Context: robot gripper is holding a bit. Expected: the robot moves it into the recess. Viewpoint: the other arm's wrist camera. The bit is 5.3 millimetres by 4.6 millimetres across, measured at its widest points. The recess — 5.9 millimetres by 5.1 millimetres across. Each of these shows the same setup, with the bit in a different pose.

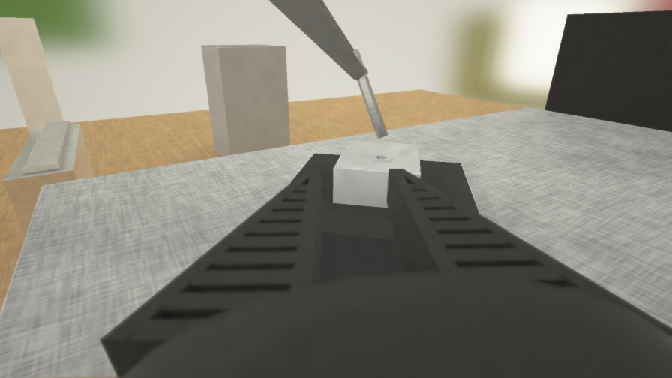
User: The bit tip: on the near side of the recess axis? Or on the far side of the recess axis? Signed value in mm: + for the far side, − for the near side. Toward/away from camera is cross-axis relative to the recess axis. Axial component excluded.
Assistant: -0.1

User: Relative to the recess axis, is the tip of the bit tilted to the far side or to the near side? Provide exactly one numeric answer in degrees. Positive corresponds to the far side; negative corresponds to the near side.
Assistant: -12
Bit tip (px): (383, 137)

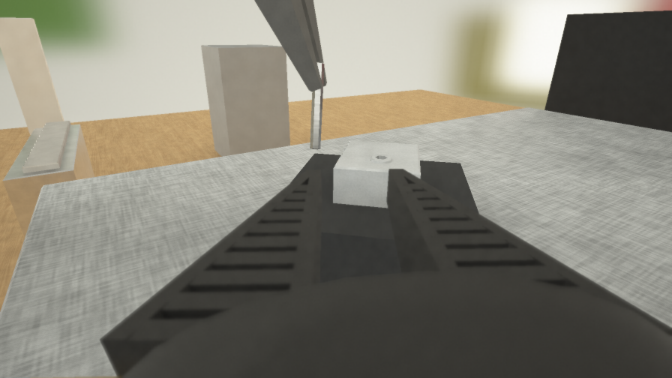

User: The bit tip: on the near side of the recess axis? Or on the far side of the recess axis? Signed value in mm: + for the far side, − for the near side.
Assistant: +6.1

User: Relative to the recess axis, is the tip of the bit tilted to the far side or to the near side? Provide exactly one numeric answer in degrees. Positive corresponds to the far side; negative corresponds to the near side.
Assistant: -13
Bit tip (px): (315, 149)

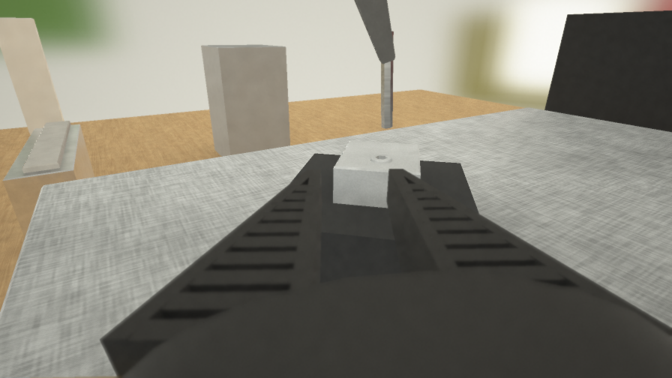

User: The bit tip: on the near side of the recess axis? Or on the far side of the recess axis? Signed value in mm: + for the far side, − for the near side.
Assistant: 0.0

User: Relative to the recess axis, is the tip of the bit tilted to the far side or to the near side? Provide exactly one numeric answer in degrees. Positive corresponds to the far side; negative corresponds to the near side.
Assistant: 0
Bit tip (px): (386, 127)

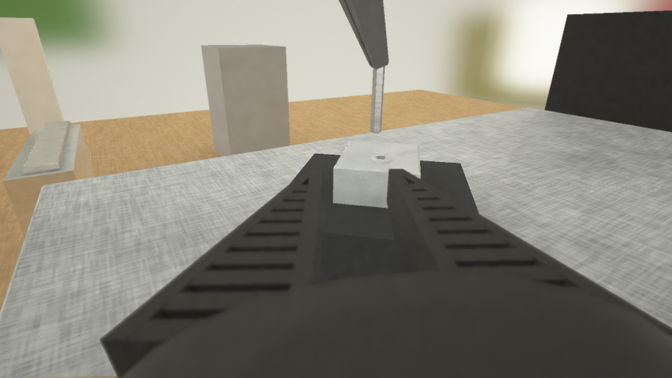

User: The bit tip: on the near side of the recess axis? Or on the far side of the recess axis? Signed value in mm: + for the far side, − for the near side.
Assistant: -1.0

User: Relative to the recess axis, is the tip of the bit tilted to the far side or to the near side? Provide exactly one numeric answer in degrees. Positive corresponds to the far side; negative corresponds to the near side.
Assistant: 0
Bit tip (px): (375, 132)

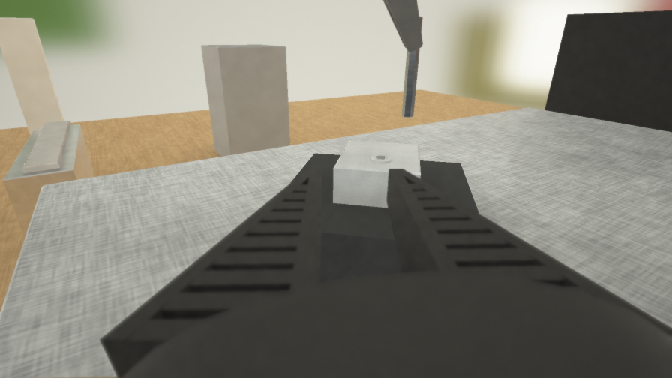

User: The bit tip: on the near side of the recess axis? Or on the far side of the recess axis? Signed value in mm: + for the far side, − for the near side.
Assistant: -0.2

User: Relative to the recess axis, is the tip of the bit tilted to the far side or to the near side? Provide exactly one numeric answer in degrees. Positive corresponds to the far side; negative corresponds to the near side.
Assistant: 0
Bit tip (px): (407, 116)

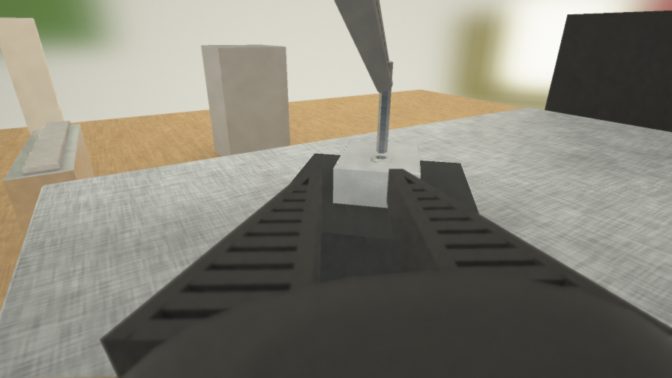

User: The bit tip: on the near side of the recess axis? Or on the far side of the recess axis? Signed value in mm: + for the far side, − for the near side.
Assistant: 0.0

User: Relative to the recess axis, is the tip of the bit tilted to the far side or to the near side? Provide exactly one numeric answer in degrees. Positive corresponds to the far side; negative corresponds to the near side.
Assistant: 0
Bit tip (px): (381, 152)

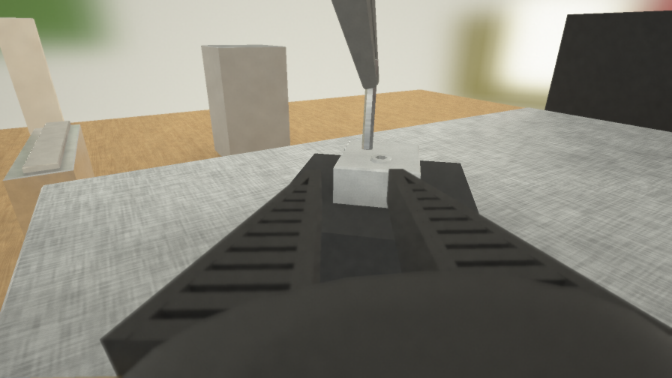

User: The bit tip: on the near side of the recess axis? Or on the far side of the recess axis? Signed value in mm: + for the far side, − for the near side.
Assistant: +0.5

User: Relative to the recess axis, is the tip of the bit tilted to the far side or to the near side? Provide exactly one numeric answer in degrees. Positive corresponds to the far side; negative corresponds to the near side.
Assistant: -12
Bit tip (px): (367, 149)

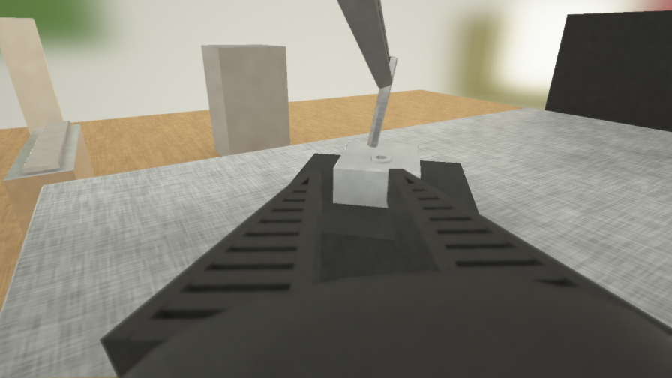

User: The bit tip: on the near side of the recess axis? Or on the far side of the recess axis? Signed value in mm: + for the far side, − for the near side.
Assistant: +1.5

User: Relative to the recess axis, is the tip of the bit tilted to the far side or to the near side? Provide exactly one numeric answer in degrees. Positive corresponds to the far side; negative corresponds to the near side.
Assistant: +3
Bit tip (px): (372, 145)
